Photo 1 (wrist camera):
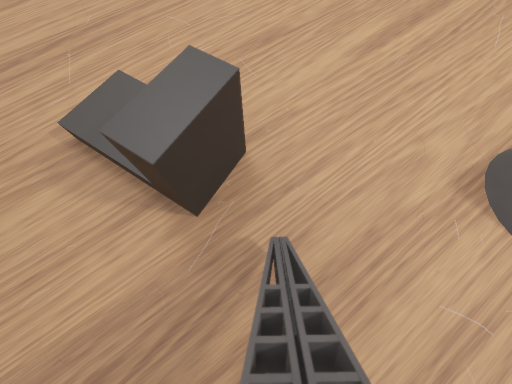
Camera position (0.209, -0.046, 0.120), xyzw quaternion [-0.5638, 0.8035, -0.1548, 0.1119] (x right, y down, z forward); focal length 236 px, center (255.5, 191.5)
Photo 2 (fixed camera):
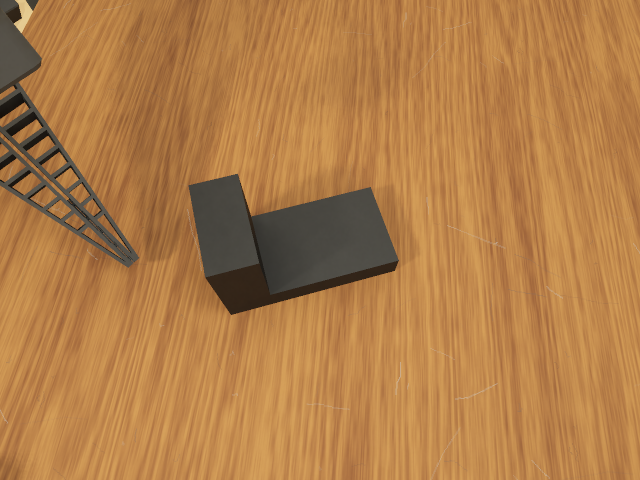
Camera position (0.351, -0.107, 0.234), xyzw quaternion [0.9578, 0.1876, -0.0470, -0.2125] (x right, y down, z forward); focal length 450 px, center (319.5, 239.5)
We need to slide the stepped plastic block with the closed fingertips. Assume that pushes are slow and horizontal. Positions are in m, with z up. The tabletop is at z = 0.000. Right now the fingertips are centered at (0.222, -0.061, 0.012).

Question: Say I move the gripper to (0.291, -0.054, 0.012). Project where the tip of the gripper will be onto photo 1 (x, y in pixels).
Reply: (219, 130)

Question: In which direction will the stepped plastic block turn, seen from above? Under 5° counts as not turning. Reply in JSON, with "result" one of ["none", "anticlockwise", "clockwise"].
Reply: {"result": "anticlockwise"}

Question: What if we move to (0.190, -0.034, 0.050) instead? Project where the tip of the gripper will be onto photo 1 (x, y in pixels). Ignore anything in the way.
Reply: (236, 383)

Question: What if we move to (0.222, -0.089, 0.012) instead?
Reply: (334, 224)
